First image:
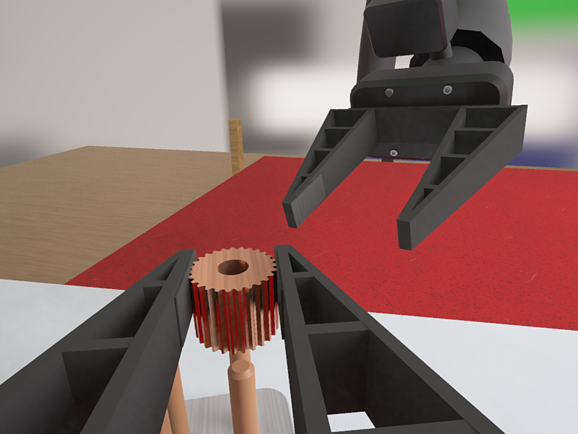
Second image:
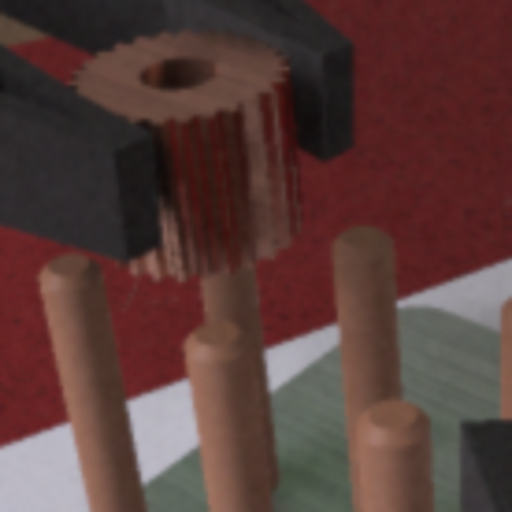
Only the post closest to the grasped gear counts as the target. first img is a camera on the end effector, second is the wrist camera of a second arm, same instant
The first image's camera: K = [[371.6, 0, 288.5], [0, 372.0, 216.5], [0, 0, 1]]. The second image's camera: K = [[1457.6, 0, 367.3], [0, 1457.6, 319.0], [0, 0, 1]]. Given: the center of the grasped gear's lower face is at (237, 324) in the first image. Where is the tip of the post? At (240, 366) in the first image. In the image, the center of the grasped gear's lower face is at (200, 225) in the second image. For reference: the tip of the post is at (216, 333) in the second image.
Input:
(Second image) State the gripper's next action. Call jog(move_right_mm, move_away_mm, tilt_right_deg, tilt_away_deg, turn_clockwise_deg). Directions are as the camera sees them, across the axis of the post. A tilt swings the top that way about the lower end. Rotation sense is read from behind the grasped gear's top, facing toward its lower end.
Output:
jog(0.1, 0.1, 0, 0, 0)
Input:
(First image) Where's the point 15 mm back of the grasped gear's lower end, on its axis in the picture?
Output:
(234, 283)
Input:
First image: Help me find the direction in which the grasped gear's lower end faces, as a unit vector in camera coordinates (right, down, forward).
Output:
[0.02, 0.93, 0.37]
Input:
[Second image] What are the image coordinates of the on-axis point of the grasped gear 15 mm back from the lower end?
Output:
(185, 116)
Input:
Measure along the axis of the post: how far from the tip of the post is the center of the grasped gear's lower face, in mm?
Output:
16.4 mm
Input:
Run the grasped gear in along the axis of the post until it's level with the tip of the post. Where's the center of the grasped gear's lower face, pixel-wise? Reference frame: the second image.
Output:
(216, 333)
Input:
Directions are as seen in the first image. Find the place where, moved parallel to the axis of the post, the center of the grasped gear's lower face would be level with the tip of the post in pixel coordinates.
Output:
(241, 365)
